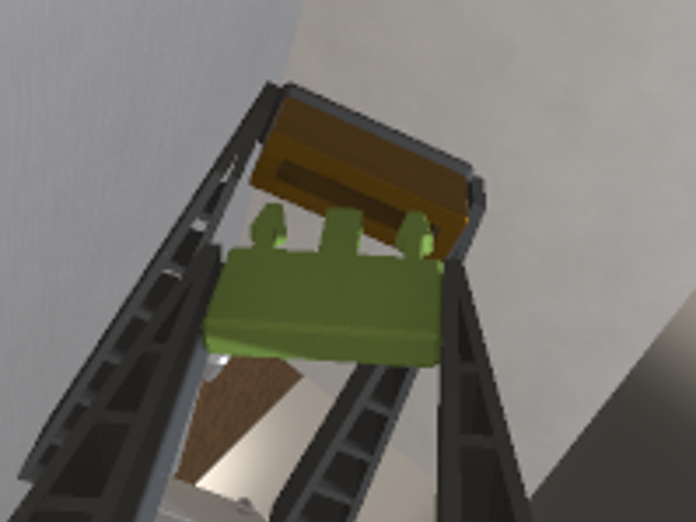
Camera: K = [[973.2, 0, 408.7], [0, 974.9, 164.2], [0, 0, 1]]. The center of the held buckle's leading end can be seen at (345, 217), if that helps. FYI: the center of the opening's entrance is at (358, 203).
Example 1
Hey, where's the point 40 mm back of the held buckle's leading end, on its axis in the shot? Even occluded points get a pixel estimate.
(321, 342)
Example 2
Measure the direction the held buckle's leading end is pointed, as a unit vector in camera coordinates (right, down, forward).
[0.04, -0.47, 0.88]
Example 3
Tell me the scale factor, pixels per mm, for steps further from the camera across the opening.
4.2
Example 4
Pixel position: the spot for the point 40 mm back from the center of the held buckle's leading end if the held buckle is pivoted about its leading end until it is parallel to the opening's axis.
(321, 342)
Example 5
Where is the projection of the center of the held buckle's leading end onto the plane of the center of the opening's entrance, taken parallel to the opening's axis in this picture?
(347, 202)
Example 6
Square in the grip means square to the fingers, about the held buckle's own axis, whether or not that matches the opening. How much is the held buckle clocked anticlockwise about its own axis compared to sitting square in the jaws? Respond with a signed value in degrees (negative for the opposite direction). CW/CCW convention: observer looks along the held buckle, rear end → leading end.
0
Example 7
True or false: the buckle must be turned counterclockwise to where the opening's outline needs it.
False
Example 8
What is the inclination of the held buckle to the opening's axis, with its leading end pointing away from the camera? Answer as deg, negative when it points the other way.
0
